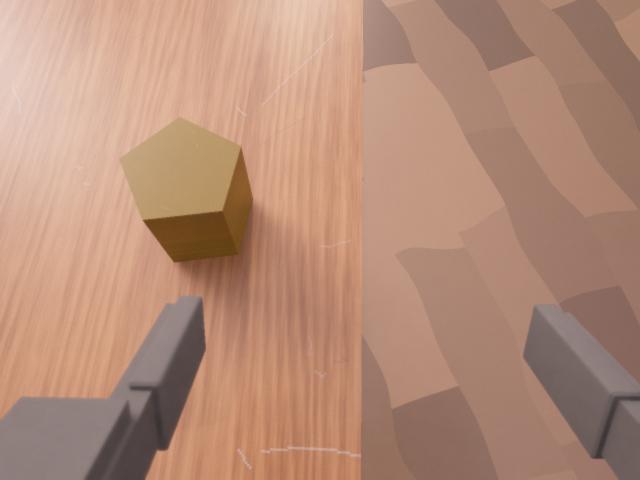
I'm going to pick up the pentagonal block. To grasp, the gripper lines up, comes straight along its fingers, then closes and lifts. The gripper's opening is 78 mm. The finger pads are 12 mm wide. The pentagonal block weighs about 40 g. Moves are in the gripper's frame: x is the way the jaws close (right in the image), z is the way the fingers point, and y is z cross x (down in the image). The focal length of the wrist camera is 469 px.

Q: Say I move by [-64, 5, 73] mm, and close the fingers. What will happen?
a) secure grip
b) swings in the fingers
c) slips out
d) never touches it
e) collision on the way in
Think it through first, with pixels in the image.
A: Open fingertips: [83, 231] and [284, 236]
Their height above the table: 9 mm
Way in: clear.
The fingers overlap it by 18 mm from their tips.
Width at the pads: 32 mm
Once gripped, the pads press on it about 20° from head-on.
Weight: about 40 g
Center of mass: [193, 196]
The pads can hold that.
Answer: a

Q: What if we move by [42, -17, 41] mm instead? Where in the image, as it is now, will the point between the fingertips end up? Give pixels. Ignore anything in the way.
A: [494, 212]

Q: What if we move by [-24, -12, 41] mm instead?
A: [280, 220]

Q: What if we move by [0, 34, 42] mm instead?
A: [349, 344]

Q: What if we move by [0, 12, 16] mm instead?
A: [358, 334]

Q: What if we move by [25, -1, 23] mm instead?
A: [445, 281]

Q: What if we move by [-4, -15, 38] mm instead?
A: [343, 216]

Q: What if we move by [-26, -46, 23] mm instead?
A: [264, 118]

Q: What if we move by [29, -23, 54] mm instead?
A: [444, 180]
